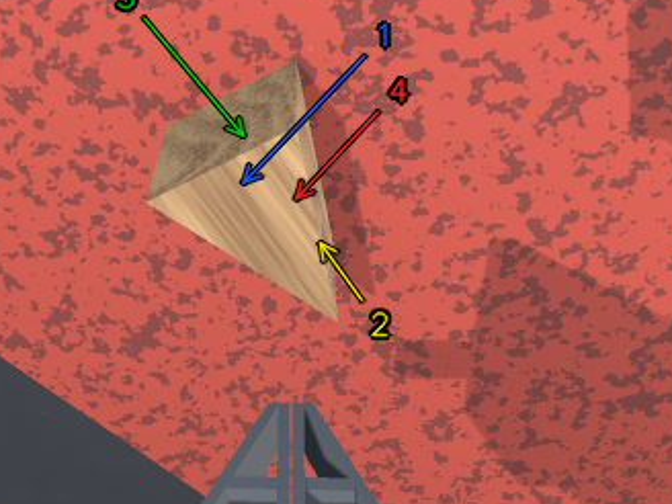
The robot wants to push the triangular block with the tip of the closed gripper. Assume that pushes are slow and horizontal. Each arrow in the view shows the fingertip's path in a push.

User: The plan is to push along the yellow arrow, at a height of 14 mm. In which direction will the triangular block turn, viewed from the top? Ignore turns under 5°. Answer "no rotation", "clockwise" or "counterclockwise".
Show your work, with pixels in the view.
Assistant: The push goes from (362, 300) to (320, 243).
In the view, it goes mostly up.
The center of mass is at (263, 180). Projected to the push's height, it's at (264, 166).
The push's line passes through the center of mass.
Pushing up, through the center of mass, slides it with almost no turn.
Answer: no rotation
